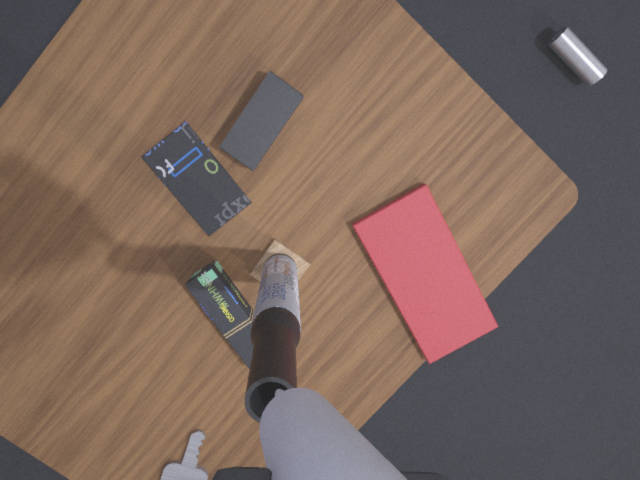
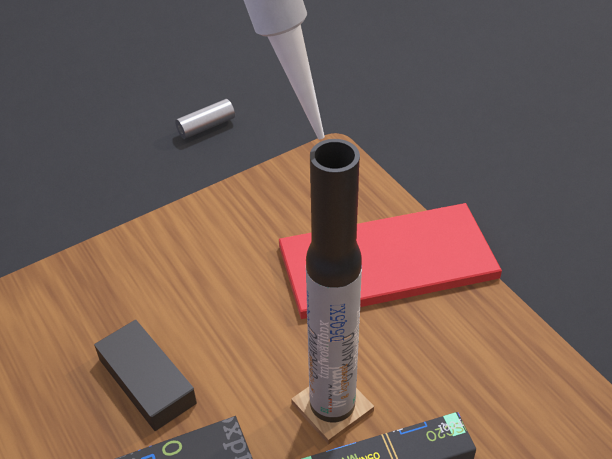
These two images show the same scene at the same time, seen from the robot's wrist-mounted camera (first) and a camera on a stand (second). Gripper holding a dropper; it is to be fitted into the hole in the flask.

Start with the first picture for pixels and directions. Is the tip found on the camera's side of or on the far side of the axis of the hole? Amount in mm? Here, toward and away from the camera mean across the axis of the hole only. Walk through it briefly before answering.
The first picture: tip at [278, 392], hole at [271, 401]
The second picture: tip at [321, 137], hole at [334, 155]
Let g be the gap along the axis, d the offset away from the first picture's camera, and s the offset to the right in the first picture
s ≈ 1.9 mm
In the first picture it looks -2.1 mm out along the axis: 0.51 g + 0.86 d - 0.01 s = -2.1
In the second picture it looks 4.8 mm out along the axis: 0.75 g - 0.2 d + 0.63 s = 4.8
Solving: g = 3.6 mm, d = -4.5 mm
Final answer: camera's side, 4.5 mm

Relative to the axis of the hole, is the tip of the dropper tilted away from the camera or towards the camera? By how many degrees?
away, 20 degrees

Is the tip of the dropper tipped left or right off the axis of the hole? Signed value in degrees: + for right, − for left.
-6
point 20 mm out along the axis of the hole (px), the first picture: [267, 451]
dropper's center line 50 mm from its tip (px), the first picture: [313, 454]
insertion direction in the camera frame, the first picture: [-0.06, -0.21, 0.98]
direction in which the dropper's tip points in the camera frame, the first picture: [-0.18, 0.13, 0.97]
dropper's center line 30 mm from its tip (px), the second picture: [286, 37]
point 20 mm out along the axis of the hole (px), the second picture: [335, 96]
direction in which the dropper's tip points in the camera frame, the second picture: [0.31, 0.79, 0.53]
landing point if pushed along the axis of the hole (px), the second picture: [321, 147]
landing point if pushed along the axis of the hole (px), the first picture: [279, 385]
